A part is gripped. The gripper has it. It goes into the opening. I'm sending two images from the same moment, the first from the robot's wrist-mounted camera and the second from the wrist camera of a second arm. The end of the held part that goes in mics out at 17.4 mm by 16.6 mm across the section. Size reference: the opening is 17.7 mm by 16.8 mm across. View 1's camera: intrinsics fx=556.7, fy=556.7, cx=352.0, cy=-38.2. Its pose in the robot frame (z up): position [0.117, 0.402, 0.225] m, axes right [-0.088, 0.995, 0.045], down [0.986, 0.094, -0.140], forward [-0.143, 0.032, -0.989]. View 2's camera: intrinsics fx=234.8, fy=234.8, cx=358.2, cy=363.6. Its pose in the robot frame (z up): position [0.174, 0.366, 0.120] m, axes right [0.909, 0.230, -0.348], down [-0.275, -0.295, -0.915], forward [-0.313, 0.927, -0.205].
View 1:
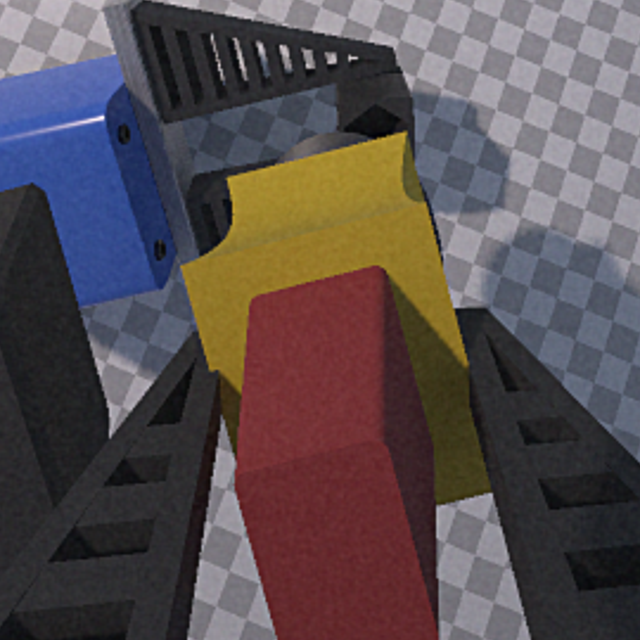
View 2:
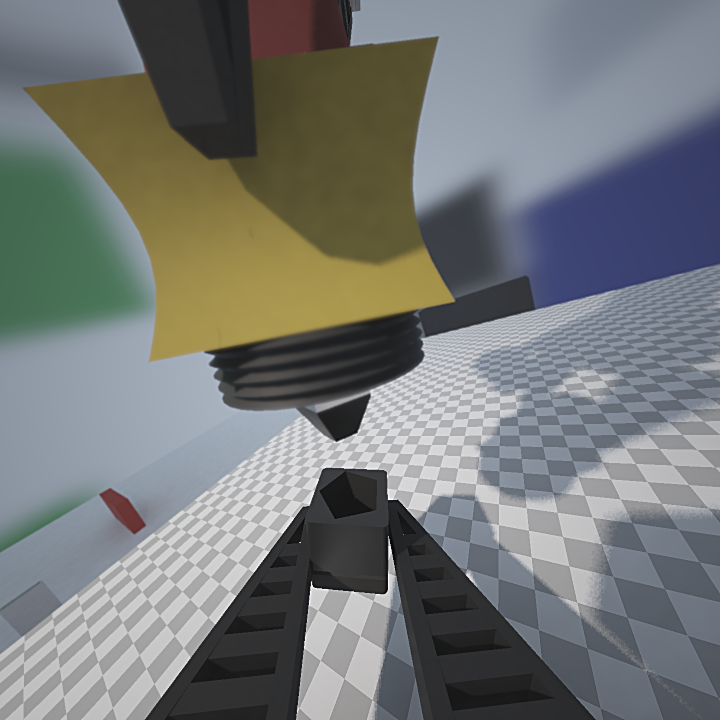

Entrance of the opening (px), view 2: (350, 492)
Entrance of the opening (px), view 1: (376, 135)
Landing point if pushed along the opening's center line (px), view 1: (341, 138)
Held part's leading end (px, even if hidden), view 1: (346, 195)
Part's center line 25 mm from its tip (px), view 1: (344, 261)

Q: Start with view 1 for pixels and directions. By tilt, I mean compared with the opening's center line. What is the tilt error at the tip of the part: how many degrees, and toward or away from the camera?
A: 8.9° away from the camera
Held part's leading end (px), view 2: (341, 430)

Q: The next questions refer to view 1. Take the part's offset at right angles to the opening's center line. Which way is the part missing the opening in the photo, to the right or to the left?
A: It's missing it to the left.

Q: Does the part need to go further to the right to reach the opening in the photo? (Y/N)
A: Y
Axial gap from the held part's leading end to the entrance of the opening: 25.5 mm
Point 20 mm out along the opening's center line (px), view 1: (385, 178)
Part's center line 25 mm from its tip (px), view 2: (315, 319)

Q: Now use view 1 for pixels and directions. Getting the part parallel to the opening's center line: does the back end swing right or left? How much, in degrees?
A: 2.3° right

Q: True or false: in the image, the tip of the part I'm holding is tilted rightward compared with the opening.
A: True
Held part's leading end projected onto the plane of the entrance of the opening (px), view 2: (346, 521)
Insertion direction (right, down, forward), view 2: [0.03, 0.97, 0.25]

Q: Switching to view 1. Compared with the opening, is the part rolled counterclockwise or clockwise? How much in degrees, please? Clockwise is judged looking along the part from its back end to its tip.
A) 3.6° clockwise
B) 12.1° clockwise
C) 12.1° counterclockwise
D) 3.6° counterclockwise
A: C

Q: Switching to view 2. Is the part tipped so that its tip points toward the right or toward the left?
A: Its tip points toward the right.
